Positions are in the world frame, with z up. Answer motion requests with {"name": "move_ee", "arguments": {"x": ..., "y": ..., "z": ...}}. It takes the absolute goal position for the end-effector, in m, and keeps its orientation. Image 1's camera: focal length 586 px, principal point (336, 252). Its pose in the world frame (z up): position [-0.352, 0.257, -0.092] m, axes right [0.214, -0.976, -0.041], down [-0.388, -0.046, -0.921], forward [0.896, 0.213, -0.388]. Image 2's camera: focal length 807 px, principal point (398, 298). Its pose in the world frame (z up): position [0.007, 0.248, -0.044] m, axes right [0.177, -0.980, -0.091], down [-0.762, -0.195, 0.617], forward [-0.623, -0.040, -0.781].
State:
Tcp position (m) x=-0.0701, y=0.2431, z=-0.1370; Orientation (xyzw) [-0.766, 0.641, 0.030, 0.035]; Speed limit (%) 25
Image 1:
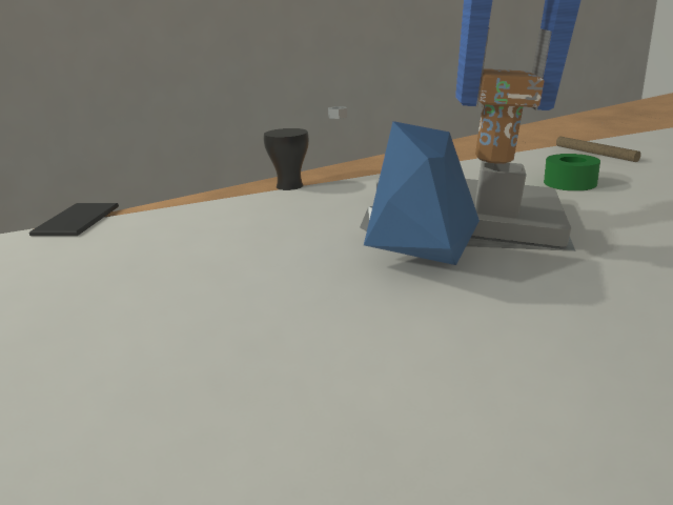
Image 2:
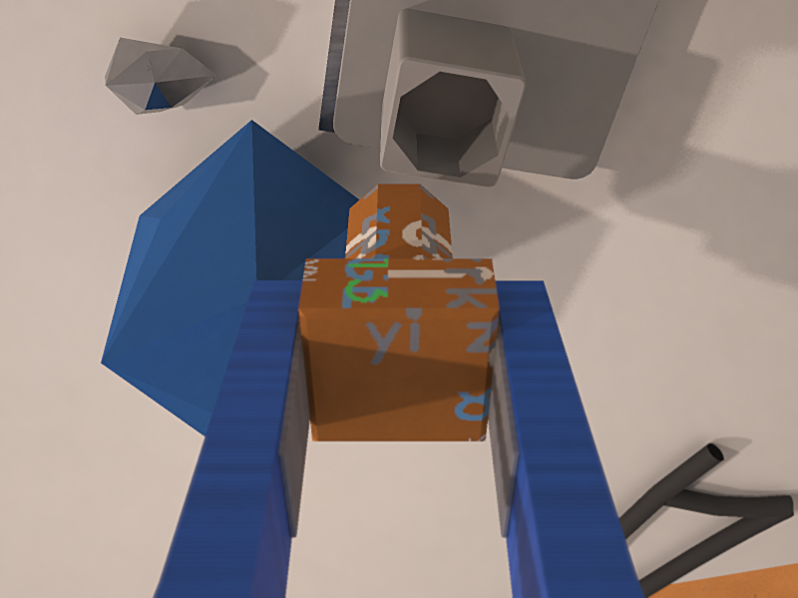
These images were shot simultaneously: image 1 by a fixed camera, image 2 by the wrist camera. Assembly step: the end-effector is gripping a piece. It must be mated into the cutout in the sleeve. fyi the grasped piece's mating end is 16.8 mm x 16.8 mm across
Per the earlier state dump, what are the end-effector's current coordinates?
x=-0.0701, y=0.2431, z=-0.1370

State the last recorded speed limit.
25%
